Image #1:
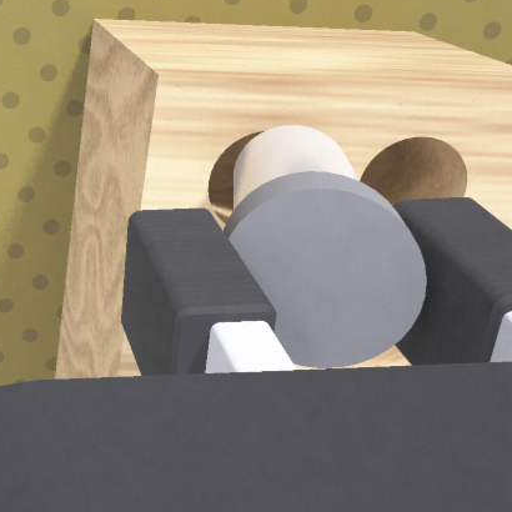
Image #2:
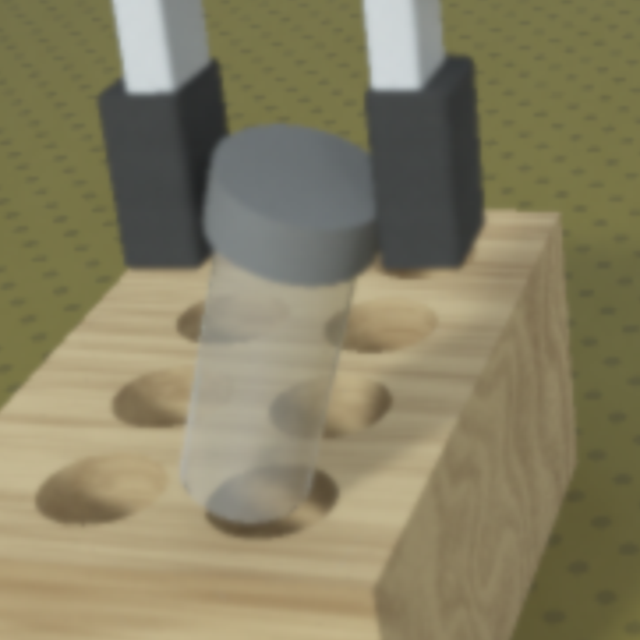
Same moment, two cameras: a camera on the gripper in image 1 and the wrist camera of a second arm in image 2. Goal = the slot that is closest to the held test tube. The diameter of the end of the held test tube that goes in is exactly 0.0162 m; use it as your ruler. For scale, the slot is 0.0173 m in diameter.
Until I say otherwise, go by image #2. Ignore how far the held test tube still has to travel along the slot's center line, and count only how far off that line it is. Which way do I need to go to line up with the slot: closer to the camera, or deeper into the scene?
Deeper into the scene.
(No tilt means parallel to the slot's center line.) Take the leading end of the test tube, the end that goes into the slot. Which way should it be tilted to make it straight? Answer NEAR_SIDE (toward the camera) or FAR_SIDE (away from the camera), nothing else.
NEAR_SIDE
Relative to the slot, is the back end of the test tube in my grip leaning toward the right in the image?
Yes
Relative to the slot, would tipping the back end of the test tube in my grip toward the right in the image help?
No
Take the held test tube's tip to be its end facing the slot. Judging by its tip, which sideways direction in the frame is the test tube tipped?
Left
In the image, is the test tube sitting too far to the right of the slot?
No
